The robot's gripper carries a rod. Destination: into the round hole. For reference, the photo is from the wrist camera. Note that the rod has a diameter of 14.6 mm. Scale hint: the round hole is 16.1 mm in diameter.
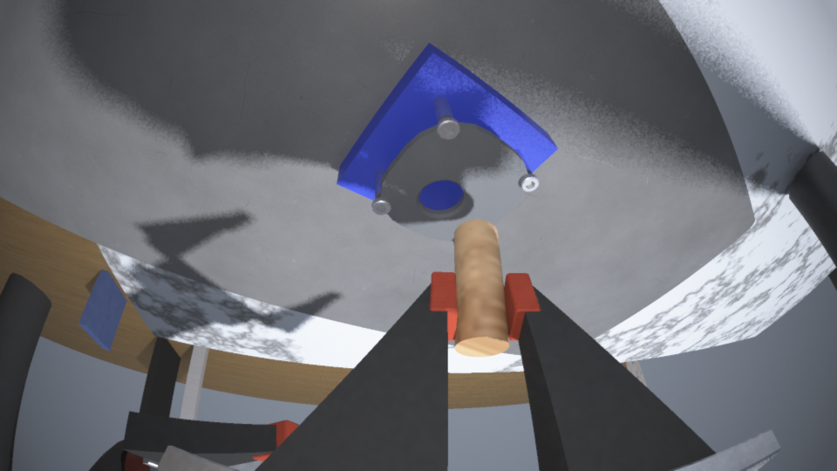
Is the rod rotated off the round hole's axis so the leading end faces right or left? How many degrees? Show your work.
Leading end at (475, 234)
30 mm back along its center line: (480, 315)
If it were straight, that would be at (494, 314)
The difference has a component of 13.9 px left
At about 3.54 px/mm, that's 13.9 / 3.54 = 3.9 mm
Its rear end leans asin(3.9 / 30) = 7° that way, so its leading end points right
Answer: 7° right

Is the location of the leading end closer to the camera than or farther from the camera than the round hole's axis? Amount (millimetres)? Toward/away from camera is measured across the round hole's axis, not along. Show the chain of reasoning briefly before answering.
Leading end at (475, 234), round hole at (442, 200)
Gap along the axis ≈ 14.5 mm
Pushed straight in, it lands at (468, 205)
Its miss has a component of 10.4 px farther from the camera
Scale that way ≈ 2.01 px/mm
Offset = 10.4 / 2.01 = 5.2 mm
Answer: 5.2 mm farther

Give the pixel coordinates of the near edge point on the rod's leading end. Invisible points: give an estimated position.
(473, 219)

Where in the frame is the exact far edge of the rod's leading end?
(478, 248)

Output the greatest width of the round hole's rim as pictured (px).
45

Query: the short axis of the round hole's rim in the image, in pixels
33

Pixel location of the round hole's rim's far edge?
(446, 215)
